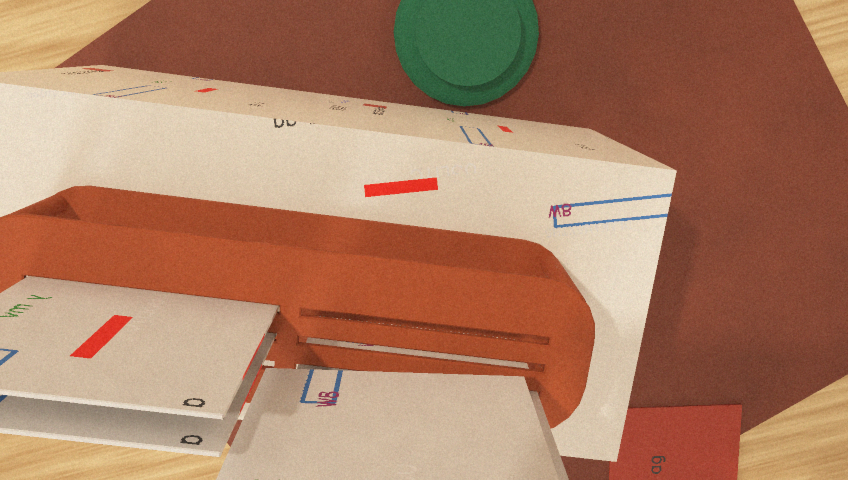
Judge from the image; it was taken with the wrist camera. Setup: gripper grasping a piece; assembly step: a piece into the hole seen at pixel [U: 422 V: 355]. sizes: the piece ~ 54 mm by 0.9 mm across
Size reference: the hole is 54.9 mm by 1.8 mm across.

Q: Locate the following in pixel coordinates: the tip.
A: [395, 373]
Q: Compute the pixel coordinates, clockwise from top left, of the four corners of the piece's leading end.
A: [272, 367], [517, 375], [517, 379], [272, 371]
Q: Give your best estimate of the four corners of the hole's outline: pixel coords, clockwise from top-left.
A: [301, 337], [542, 365], [541, 372], [300, 344]
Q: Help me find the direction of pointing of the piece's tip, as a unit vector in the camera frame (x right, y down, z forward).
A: [-0.01, -0.24, 0.97]
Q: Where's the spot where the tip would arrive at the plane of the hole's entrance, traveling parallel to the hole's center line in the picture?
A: [396, 356]
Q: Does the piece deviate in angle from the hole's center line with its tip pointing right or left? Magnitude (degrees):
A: 0 degrees
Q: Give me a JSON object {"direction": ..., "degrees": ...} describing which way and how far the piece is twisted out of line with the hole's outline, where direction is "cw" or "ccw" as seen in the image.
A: {"direction": "ccw", "degrees": 5}
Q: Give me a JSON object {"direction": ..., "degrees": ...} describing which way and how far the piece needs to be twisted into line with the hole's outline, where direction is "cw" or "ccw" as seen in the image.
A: {"direction": "cw", "degrees": 5}
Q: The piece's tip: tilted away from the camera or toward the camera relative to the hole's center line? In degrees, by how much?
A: 0 degrees
